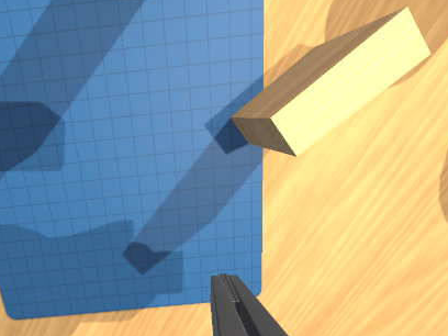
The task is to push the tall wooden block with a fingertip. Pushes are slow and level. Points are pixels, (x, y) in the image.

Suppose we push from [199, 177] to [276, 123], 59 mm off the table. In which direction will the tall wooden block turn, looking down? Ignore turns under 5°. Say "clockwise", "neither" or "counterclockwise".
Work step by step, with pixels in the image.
In the image, it goes mostly right.
The center of mass is at [307, 93]. Projected to the push's height, it's at [320, 91].
The push's line passes through the center of mass.
Pushing right, through the center of mass, slides it with almost no turn.
Answer: neither
